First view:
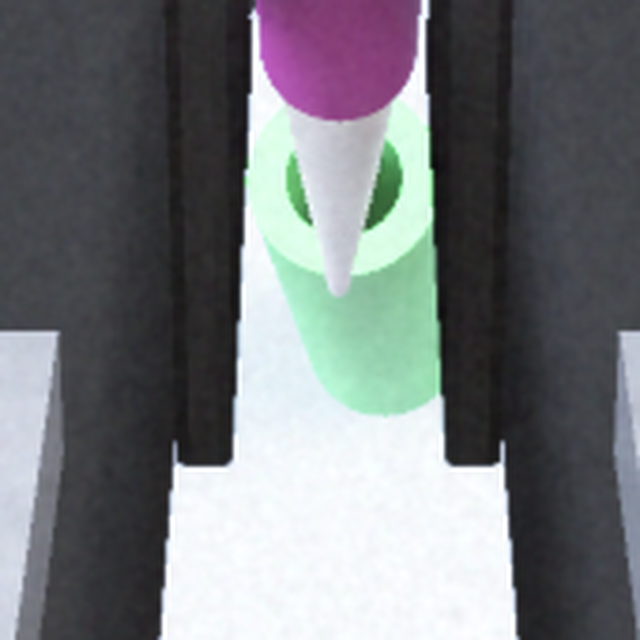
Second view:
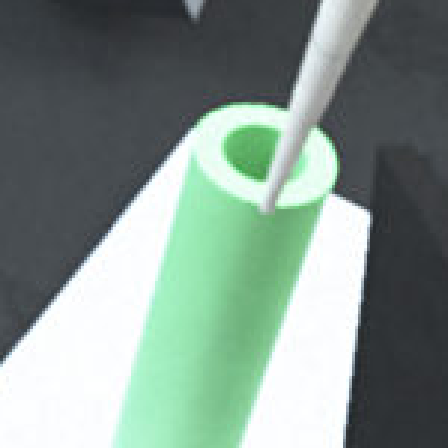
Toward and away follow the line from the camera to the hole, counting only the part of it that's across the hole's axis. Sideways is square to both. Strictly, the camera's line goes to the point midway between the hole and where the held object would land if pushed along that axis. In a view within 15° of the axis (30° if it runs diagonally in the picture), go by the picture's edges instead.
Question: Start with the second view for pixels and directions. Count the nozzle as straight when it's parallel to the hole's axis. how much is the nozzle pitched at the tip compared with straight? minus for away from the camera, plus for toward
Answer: +3°
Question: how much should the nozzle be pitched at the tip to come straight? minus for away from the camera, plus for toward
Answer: -3°
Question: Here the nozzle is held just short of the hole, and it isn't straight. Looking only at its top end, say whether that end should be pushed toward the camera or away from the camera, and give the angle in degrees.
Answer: Toward the camera, 3°
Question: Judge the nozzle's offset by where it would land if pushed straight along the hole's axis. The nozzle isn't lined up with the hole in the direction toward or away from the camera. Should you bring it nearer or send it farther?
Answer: Farther
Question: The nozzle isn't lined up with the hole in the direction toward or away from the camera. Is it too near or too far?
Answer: Too near
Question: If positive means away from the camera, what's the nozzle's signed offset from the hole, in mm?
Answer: -6.6 mm
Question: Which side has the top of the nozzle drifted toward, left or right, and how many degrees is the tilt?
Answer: Right, 3°
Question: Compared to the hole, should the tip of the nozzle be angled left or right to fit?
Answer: Right.
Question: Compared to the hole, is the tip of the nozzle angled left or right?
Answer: Left.
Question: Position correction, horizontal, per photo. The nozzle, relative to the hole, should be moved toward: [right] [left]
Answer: Left
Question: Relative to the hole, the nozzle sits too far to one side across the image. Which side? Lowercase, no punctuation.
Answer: right
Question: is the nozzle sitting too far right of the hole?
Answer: yes
